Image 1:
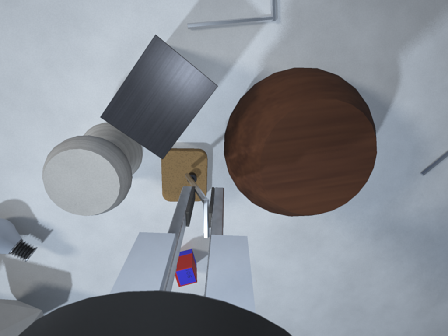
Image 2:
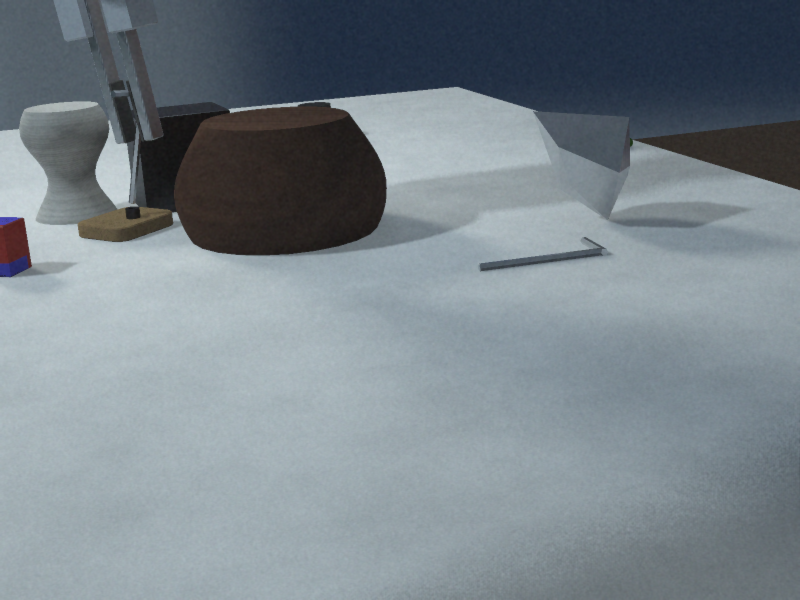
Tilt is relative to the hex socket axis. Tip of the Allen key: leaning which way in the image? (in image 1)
Left

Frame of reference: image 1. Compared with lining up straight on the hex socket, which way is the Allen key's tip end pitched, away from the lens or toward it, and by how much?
Away from the lens, 6°

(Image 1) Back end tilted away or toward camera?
toward

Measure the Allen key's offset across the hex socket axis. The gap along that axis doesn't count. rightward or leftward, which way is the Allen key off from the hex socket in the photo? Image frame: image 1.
leftward

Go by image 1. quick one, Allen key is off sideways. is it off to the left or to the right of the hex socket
to the left

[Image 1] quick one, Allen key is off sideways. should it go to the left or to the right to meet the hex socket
to the right

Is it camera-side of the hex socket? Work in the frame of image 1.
Yes.

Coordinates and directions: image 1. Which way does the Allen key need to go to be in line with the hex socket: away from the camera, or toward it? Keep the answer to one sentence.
It needs to go away from the camera.

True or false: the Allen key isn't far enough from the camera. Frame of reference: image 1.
True
